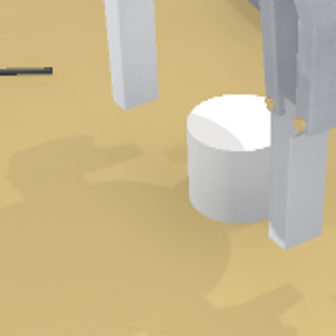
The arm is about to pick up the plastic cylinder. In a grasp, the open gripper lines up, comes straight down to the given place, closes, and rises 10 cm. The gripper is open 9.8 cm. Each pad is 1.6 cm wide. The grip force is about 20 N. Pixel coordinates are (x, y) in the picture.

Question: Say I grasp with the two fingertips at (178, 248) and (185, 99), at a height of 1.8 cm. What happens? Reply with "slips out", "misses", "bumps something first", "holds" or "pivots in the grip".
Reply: slips out
